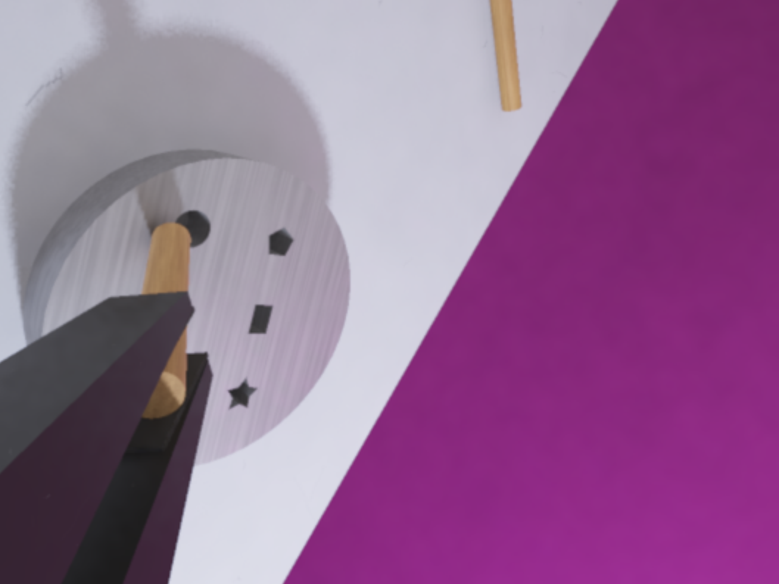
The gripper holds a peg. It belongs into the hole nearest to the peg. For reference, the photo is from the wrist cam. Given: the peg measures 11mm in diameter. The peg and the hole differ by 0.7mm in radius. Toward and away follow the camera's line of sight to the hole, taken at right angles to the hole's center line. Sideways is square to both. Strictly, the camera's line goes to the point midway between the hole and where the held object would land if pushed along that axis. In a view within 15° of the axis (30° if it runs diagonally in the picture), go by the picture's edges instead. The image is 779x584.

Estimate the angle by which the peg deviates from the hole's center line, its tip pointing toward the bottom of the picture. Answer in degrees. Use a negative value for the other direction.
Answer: -20.8
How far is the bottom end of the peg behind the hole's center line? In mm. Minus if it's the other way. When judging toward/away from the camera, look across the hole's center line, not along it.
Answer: -5.9
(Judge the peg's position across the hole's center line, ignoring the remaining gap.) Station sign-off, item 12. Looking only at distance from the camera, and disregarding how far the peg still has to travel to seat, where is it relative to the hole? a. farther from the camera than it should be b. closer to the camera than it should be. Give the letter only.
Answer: b
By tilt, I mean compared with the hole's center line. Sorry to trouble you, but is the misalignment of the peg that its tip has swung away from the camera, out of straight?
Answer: Yes
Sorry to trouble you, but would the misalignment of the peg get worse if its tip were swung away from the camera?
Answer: Yes
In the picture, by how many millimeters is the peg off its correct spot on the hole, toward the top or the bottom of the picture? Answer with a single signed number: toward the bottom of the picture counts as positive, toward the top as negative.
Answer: +5.9 mm
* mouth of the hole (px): [192, 229]
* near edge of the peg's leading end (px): [155, 229]
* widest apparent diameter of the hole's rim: 39 px
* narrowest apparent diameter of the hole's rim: 36 px
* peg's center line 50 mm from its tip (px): [161, 329]
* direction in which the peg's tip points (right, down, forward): [-0.29, -0.40, 0.87]
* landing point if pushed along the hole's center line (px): [166, 236]
